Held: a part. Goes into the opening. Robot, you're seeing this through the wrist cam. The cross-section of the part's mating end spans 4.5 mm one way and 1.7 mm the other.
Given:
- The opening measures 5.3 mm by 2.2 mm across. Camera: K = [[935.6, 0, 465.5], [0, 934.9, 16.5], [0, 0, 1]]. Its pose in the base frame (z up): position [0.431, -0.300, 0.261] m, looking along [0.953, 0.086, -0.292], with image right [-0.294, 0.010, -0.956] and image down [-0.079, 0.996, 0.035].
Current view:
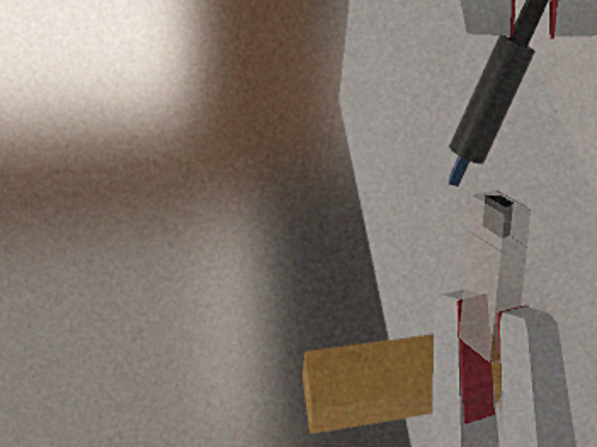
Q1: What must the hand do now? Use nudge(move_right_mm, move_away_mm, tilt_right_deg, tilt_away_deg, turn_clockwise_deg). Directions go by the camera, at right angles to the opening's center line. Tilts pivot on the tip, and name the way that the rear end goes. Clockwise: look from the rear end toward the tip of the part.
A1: nudge(7.5, -2.4, -19, -6, -35)
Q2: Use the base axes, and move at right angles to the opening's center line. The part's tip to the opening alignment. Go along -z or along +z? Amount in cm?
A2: -z, 0.63 cm
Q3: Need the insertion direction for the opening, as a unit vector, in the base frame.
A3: [0.10, 0.99, 0.07]
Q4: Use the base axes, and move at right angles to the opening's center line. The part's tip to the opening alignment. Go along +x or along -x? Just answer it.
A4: -x
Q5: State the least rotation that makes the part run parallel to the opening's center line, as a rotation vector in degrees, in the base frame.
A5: [-20, 2, 1]
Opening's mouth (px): (501, 200)
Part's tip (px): (453, 182)
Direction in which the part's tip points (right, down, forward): [-0.41, 0.91, 0.06]
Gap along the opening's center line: 0.11 cm
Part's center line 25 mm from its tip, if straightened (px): (467, 22)
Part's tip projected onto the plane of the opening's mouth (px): (452, 189)
